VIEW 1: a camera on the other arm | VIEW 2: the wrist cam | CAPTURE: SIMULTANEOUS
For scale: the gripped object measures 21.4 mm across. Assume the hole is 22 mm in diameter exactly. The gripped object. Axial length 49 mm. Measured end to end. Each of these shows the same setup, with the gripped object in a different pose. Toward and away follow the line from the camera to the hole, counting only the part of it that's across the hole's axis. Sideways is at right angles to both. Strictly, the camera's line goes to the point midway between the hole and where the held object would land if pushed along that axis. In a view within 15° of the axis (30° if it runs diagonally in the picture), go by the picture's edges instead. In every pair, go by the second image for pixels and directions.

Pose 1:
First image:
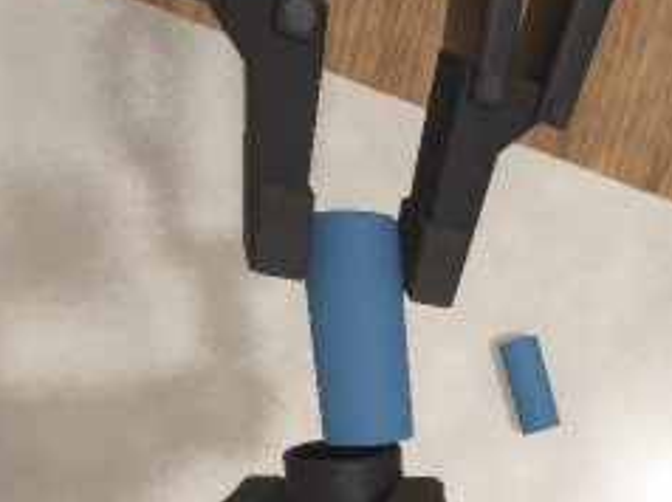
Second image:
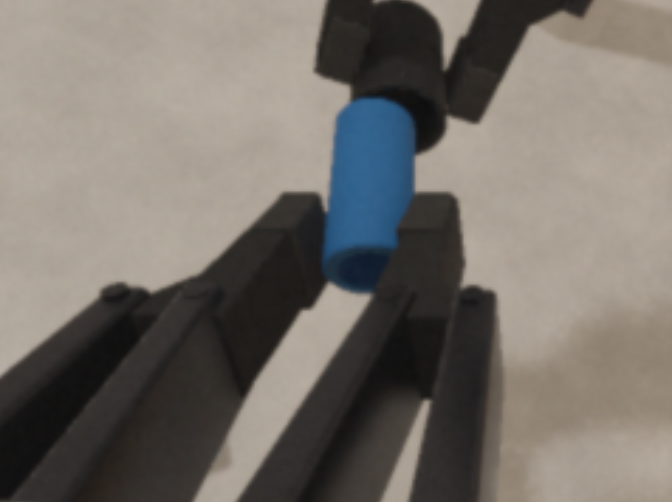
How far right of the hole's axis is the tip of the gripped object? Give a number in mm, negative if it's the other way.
-6.3
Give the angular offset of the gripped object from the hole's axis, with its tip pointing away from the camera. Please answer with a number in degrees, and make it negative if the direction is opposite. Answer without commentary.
-2.9
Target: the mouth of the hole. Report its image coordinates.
[398, 122]
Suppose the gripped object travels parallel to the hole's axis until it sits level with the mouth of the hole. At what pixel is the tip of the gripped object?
[375, 123]

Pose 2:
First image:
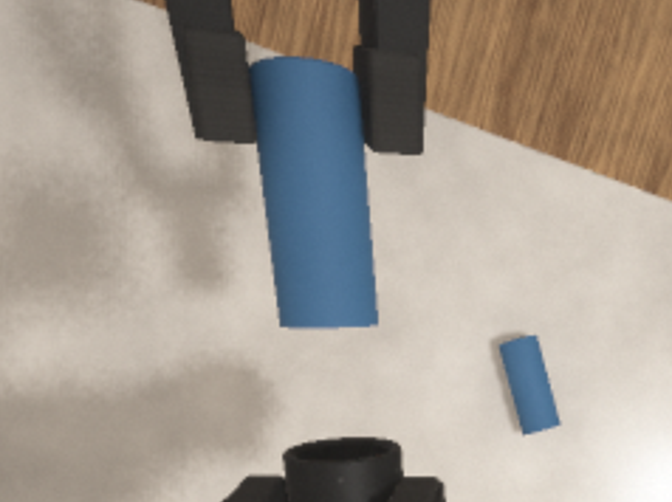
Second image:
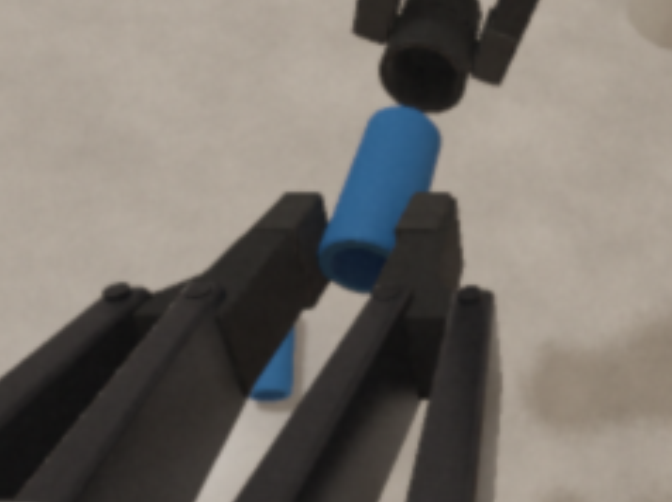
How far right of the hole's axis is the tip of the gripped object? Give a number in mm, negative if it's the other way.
0.0
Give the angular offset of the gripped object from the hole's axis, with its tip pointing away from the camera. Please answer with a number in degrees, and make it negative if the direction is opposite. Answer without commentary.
0.0
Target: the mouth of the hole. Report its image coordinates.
[422, 79]
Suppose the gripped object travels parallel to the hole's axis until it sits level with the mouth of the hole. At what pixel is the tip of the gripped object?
[422, 79]

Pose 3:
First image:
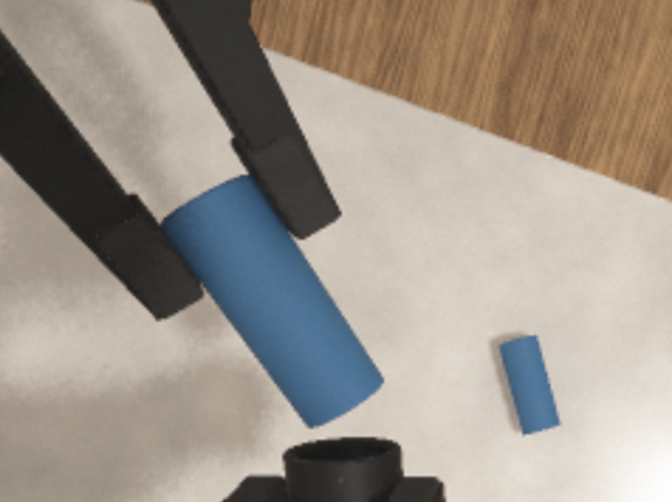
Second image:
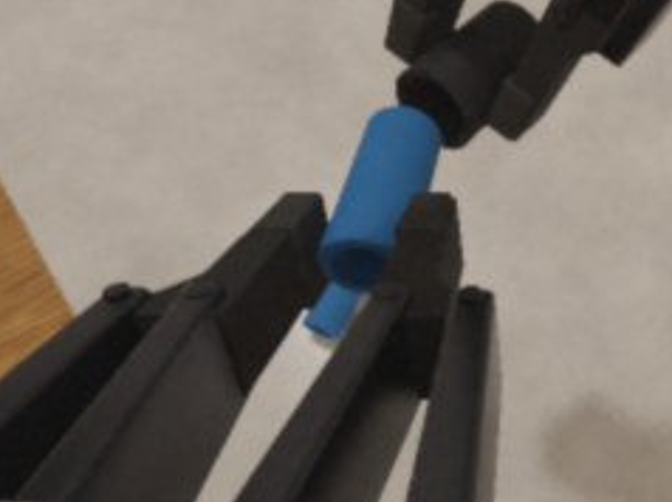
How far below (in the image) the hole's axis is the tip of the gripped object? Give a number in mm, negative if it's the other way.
0.3
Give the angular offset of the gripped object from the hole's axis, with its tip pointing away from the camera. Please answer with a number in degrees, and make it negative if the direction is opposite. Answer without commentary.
21.8
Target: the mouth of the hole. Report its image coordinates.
[431, 112]
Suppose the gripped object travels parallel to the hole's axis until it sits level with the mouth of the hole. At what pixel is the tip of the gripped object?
[427, 116]

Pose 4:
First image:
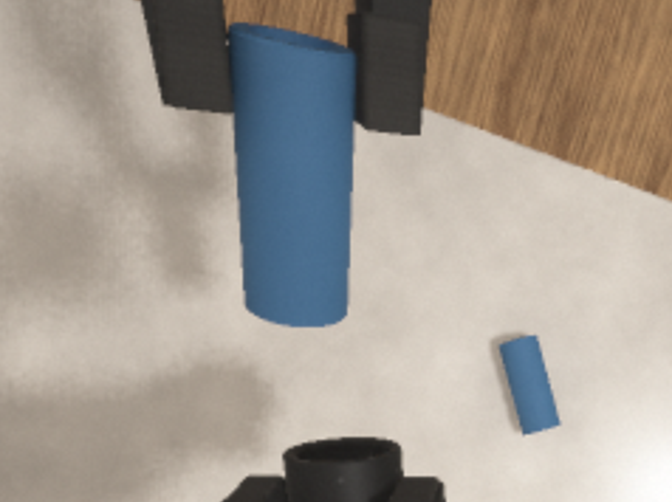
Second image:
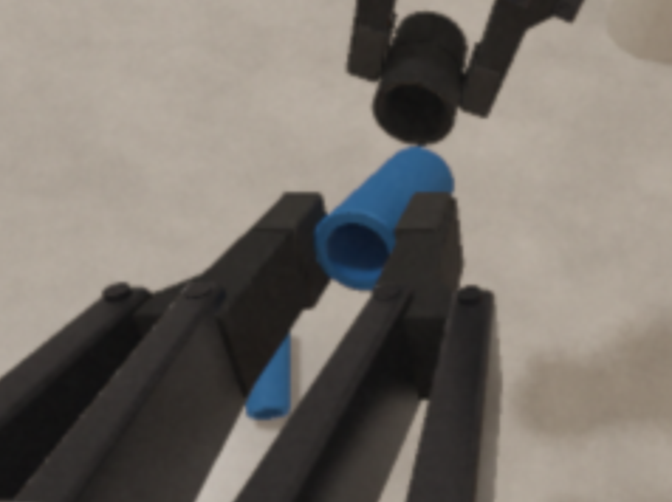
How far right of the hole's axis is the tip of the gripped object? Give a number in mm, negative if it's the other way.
6.2
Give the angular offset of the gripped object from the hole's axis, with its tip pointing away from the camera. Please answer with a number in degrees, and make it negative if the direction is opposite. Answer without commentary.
20.1
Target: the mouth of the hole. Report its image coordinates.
[413, 114]
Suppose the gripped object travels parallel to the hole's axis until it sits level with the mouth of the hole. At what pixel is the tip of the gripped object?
[433, 114]

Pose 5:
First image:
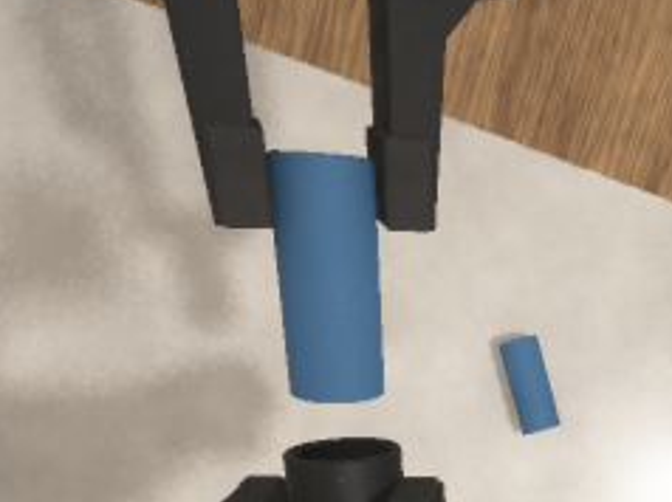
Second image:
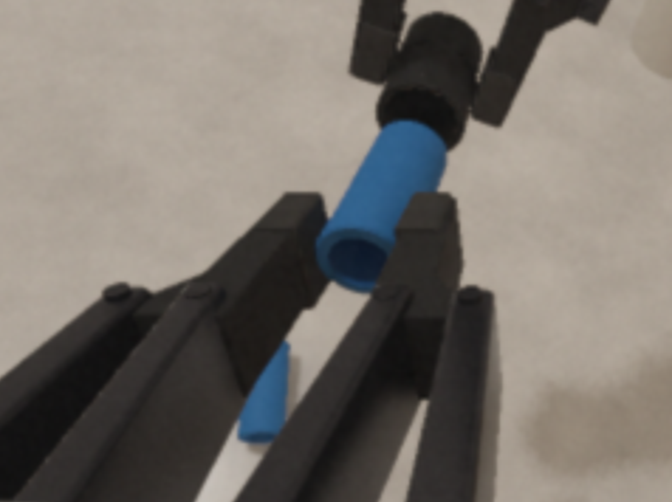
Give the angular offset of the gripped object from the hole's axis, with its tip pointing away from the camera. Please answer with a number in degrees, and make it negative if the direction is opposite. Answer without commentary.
6.4
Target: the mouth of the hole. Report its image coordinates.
[420, 121]
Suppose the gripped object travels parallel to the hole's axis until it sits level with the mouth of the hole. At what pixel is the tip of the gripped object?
[420, 126]

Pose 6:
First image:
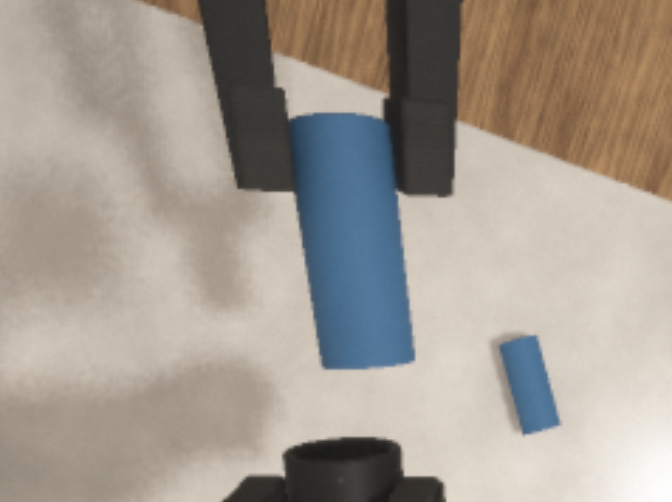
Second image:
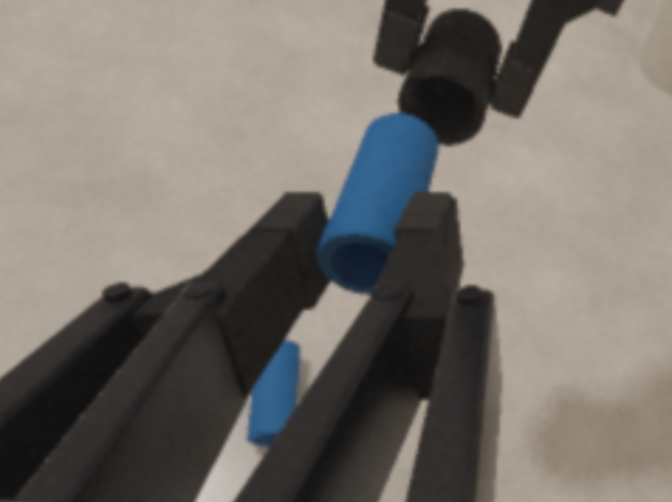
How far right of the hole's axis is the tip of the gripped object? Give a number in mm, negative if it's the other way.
-7.2
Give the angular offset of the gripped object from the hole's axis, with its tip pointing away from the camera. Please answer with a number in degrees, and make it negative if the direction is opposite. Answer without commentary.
1.1
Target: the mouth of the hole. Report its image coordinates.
[441, 110]
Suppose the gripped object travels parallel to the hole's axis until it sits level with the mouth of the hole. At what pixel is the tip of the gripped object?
[416, 108]
